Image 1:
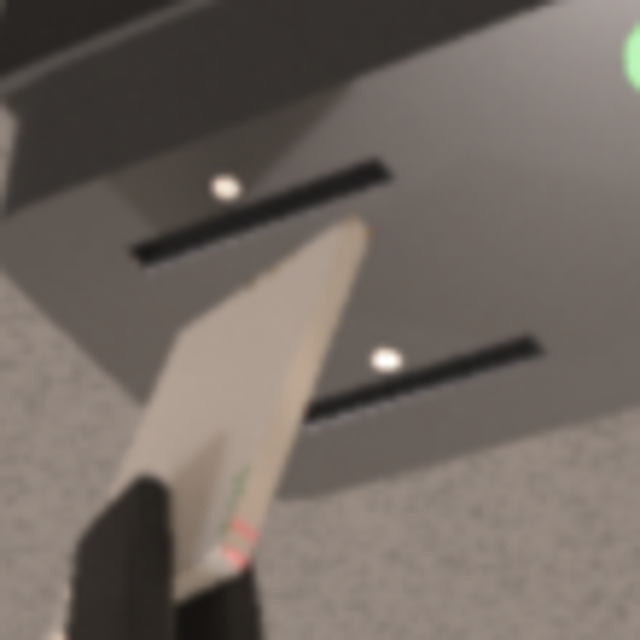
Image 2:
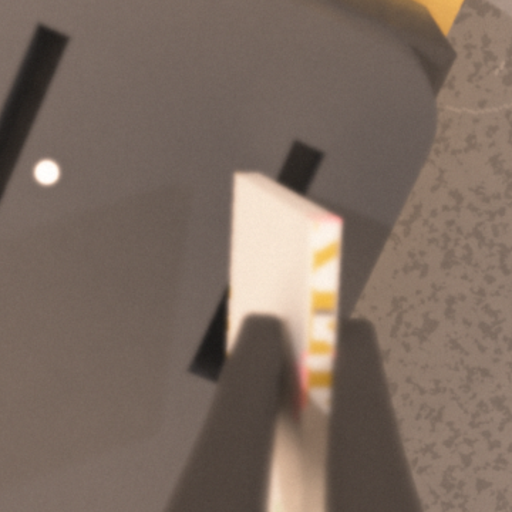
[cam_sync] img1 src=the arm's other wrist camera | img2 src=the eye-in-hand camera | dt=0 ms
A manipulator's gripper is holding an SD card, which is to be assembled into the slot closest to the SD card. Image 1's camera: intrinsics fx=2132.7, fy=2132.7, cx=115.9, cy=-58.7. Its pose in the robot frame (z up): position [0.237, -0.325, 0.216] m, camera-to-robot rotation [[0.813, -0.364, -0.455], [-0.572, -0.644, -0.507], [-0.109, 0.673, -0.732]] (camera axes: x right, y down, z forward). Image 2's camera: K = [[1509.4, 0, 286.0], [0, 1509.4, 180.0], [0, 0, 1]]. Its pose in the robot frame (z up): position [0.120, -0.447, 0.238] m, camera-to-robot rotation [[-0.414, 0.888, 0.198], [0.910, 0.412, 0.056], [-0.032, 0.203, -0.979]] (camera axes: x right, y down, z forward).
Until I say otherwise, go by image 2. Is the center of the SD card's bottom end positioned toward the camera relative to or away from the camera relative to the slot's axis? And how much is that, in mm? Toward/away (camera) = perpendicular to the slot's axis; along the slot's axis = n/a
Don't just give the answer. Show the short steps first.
Image 2: leading end at [240, 305], slot at [255, 265]
Image 1: leading end at [272, 282], slot at [256, 217]
Let g be the gap along the axis, d the offset away from image 2's camera, and s the offset to the right in image 2
s ≈ -0.6 mm
In image 2 it looks 3.8 mm out along the axis: 0.26 g + 0.96 d + 0.01 s = 3.8
In image 1 it looks 5.1 mm out along the axis: 0.76 g - 0.48 d - 0.43 s = 5.1
Solving: g = 7.6 mm, d = 1.9 mm
So: away, 1.9 mm
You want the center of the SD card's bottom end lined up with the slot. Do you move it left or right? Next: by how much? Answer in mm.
right, 0.6 mm
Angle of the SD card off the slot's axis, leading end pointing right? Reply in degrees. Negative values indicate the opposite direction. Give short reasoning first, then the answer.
Leading end at [240, 305]
30 mm back along its center line: [311, 384]
If it were straight, that would be at [214, 425]
The difference has a component of 86.6 px right
At about 14.09 px/mm, that's 86.6 / 14.09 = 6.1 mm
Its tail end leans asin(6.1 / 30) = 12° that way, so its leading end points left
So: -12
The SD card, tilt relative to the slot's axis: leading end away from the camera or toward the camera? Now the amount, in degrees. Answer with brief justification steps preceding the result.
Leading end at [240, 305]
30 mm back along its center line: [311, 384]
If it were straight, that would be at [214, 425]
The difference has a component of 55.4 px toward the camera
At about 13.37 px/mm, that's 55.4 / 13.37 = 4.1 mm
Its tail end leans asin(4.1 / 30) = 8° that way, so its leading end points away from the camera
So: away, 8°
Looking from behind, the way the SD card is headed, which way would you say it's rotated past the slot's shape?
Counterclockwise.
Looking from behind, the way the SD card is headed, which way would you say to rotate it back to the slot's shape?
Clockwise.
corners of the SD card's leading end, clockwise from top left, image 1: [181, 330], [351, 213], [371, 229], [200, 345]
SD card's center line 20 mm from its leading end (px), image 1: [192, 476]
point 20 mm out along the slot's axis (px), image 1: [240, 415]
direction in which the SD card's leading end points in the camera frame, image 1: [0.35, -0.61, 0.71]
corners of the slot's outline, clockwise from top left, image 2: [295, 140], [325, 154], [217, 385], [187, 372]
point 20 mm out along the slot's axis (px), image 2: [242, 327]
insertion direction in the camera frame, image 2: [0.03, -0.20, 0.98]
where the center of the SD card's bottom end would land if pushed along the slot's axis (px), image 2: [245, 282]
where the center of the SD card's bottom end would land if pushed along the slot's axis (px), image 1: [277, 210]
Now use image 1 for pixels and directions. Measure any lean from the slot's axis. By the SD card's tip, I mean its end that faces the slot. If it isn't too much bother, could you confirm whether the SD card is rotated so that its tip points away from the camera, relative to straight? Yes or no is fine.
Yes
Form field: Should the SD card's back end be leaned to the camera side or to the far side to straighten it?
The back end should be leaned 2° to the far side.
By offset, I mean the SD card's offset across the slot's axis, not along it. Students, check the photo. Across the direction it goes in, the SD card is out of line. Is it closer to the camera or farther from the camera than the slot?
Closer
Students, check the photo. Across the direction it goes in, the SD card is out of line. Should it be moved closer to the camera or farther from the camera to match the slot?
Farther
